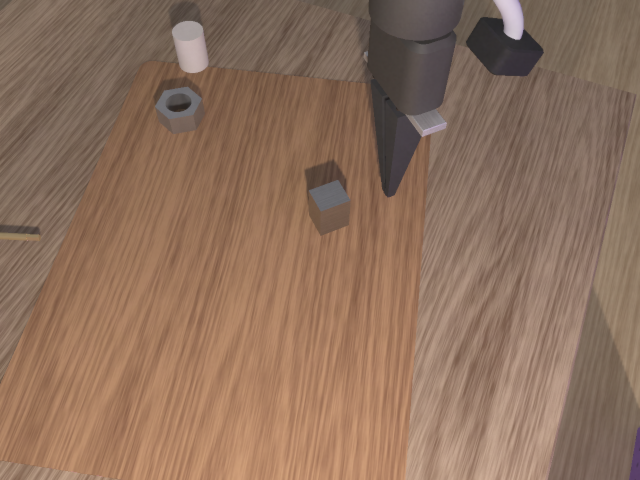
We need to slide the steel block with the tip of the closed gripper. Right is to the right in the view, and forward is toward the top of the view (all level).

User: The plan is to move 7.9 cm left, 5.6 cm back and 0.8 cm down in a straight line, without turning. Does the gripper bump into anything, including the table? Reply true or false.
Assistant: true
